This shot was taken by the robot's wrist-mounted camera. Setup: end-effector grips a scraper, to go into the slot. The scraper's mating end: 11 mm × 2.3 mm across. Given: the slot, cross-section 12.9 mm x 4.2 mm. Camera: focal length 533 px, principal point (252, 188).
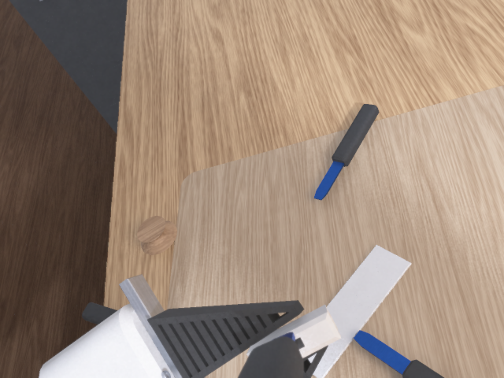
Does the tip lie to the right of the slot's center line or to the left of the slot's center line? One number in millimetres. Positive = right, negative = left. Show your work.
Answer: Tip at (282, 336), slot at (288, 349)
Gap along the axis ≈ 0.1 mm
Pushed straight in, it lands at (282, 336)
Its miss has a component of 6.3 px left
Scale that way ≈ 2.47 px/mm
Offset = 6.3 / 2.47 = 2.6 mm
So: -2.6

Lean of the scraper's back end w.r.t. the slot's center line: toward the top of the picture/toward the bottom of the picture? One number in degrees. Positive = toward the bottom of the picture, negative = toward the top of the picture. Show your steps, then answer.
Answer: Tip at (282, 336)
50 mm back along its center line: (275, 364)
If it were straight, that would be at (275, 364)
The difference has a component of 0.0 px toward the bottom of the picture
At about 3.28 px/mm, that's 0.0 / 3.28 = 0.0 mm
Its back end leans asin(0.0 / 50) = 0° that way
So: 0

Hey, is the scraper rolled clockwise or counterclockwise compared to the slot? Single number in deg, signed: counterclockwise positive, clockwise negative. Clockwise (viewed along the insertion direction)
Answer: -4

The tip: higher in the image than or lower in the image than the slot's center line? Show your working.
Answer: Tip at (282, 336), slot at (288, 349)
Gap along the axis ≈ 0.1 mm
Pushed straight in, it lands at (282, 336)
Its miss has a component of 12.2 px toward the top of the picture
Scale that way ≈ 2.53 px/mm
Offset = 12.2 / 2.53 = 4.8 mm
So: Higher

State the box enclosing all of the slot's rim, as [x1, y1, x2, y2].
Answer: [272, 337, 305, 361]

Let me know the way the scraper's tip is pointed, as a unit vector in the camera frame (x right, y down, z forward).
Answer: [0.10, 0.10, 0.99]

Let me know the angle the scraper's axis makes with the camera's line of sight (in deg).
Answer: 10°
